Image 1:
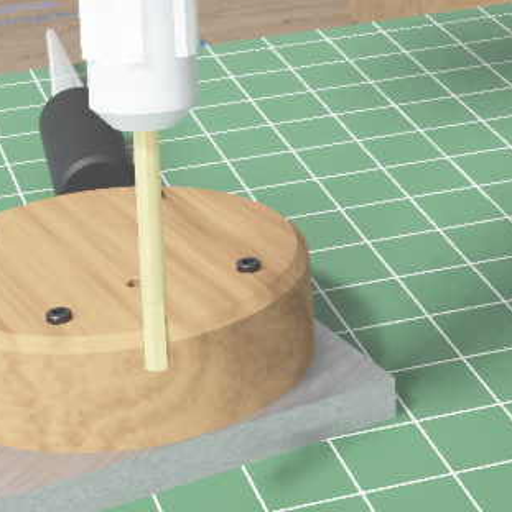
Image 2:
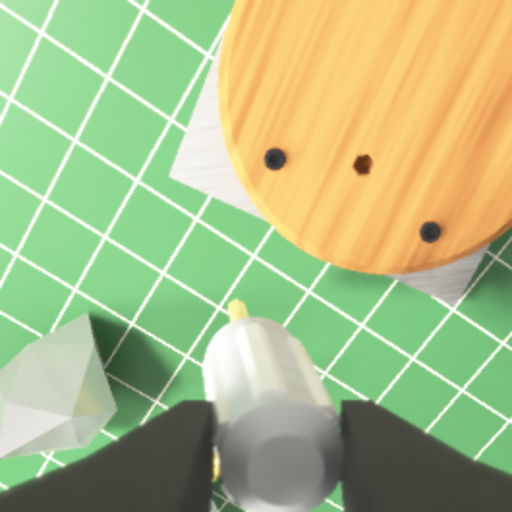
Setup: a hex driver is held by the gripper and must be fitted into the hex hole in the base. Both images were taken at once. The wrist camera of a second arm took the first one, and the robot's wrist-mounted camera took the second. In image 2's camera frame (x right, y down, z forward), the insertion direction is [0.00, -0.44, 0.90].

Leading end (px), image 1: (158, 368)
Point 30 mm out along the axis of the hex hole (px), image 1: (121, 99)

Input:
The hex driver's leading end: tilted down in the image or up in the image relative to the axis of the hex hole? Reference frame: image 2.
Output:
Down

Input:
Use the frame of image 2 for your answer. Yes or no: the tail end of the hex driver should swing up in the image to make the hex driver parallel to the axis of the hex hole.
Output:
No
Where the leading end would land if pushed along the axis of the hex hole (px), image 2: (236, 304)

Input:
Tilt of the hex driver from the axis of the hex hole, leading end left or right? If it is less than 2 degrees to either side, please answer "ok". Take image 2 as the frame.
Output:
Left
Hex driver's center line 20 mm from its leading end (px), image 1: (150, 226)
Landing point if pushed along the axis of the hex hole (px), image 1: (159, 382)
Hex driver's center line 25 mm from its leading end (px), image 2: (246, 342)
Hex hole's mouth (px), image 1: (138, 281)
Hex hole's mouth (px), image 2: (364, 165)

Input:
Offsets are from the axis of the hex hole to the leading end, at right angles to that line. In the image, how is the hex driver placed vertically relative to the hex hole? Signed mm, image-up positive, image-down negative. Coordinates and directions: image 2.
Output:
-26.1 mm

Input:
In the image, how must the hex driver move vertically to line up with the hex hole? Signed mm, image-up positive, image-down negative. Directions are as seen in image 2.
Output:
+26.1 mm
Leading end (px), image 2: (236, 307)
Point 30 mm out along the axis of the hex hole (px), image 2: (382, 194)
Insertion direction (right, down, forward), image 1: [0.08, 0.98, 0.19]

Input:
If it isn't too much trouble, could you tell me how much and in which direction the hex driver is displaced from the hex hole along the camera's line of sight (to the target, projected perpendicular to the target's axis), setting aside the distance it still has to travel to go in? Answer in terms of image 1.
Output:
35.2 mm toward the camera

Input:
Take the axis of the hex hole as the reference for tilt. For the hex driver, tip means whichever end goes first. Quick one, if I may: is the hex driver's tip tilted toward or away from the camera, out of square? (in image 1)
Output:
Toward

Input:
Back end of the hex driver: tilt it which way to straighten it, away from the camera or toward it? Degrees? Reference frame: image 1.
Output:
Toward the camera, 7°
